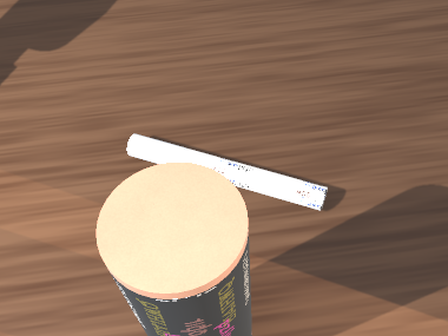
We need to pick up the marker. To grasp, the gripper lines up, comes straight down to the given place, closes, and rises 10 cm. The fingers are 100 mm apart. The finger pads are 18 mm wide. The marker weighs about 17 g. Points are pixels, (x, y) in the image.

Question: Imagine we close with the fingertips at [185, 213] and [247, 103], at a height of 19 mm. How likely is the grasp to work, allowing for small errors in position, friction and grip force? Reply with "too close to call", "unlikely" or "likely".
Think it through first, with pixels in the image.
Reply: Way in: clear.
Between the pads: nothing. They close 3 mm short of it.
Answer: unlikely
